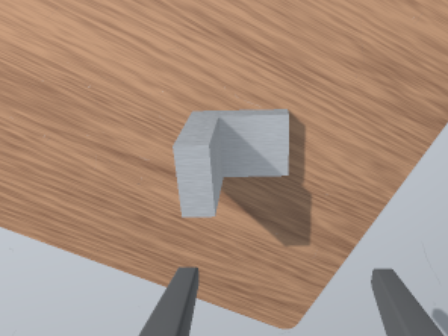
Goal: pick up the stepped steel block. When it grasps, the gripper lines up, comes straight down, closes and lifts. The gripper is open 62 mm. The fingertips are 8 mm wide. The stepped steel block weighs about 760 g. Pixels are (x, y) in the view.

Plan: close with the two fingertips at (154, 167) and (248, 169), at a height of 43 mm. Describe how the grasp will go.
It's held firmly, and lifts cleanly.
